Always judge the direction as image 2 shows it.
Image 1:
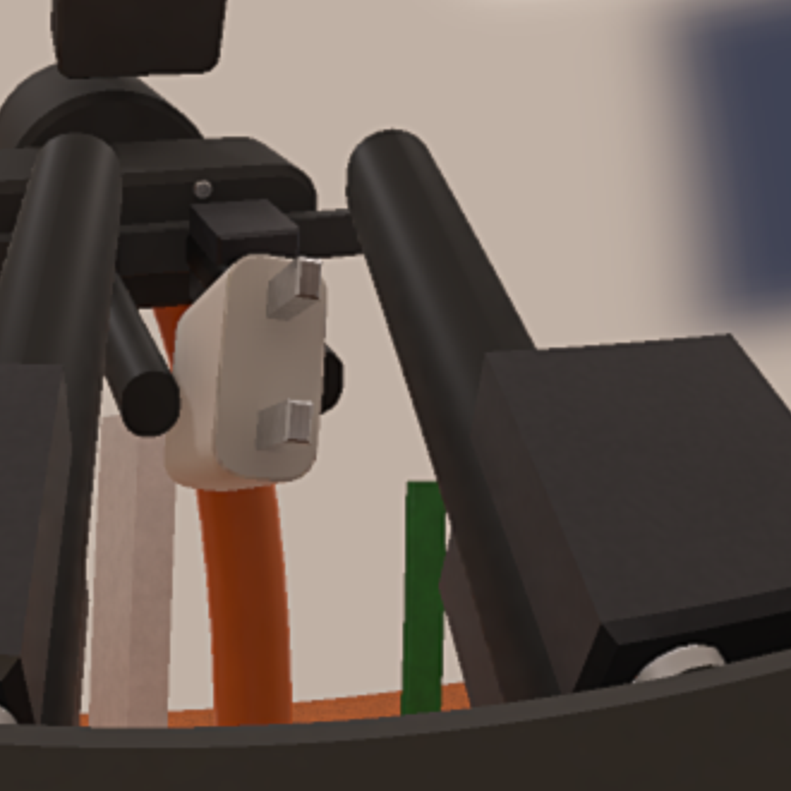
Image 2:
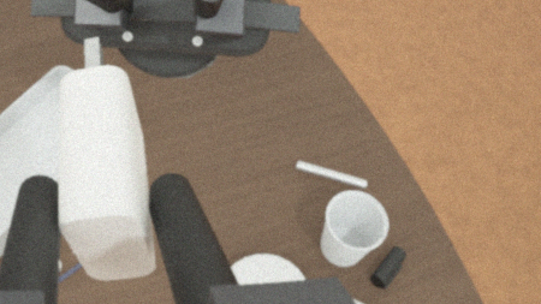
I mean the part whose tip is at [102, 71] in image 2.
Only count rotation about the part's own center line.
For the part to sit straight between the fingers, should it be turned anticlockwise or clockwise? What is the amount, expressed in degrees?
clockwise, 14°

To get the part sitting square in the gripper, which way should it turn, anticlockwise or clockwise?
clockwise
